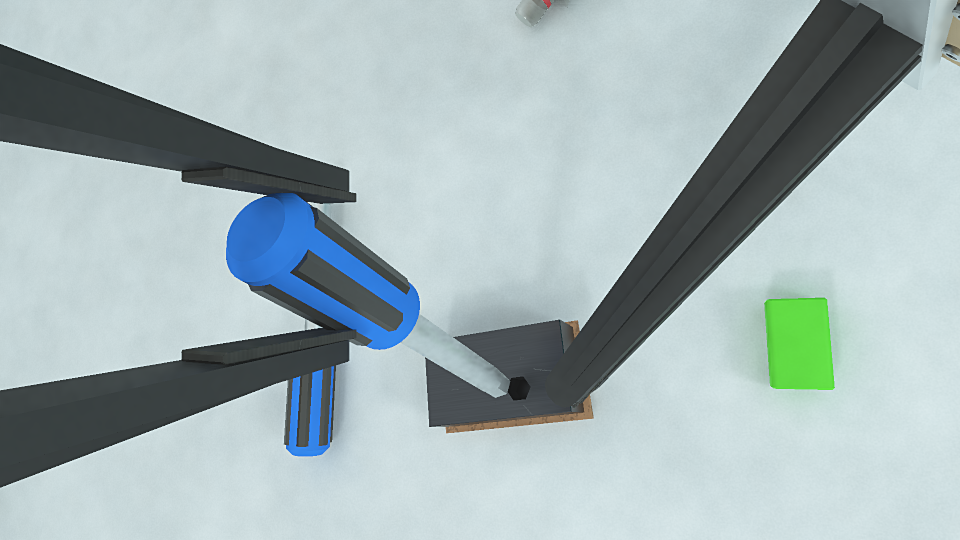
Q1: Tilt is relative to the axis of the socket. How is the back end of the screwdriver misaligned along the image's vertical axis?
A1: Tilted up

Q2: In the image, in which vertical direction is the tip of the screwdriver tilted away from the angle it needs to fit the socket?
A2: Down

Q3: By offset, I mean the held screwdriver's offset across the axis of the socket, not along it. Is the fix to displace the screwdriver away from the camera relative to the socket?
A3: No

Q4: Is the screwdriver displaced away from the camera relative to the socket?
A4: Yes

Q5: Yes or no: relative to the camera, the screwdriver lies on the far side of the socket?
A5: Yes

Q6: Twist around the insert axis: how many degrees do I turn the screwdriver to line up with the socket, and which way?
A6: 12°, clockwise

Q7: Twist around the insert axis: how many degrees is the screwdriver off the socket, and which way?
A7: 12°, counterclockwise

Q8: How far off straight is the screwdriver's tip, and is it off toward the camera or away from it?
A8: 2°, toward the camera

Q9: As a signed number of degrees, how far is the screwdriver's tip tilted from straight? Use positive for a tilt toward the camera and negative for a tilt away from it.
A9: +2°

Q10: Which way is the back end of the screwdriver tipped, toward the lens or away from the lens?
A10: Away from the lens
